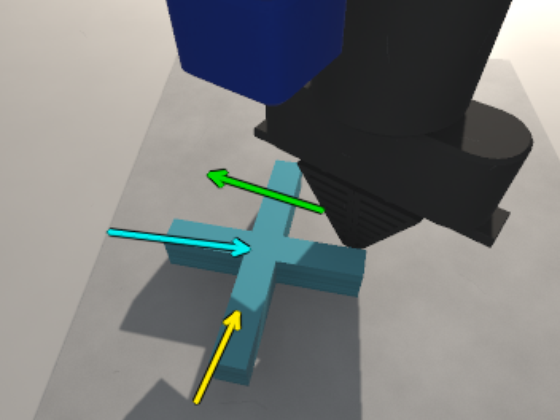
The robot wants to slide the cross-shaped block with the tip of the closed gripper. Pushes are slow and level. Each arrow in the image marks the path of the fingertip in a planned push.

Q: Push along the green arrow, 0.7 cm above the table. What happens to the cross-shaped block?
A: It slides, and turns counterclockwise by about 40° (seen from above).
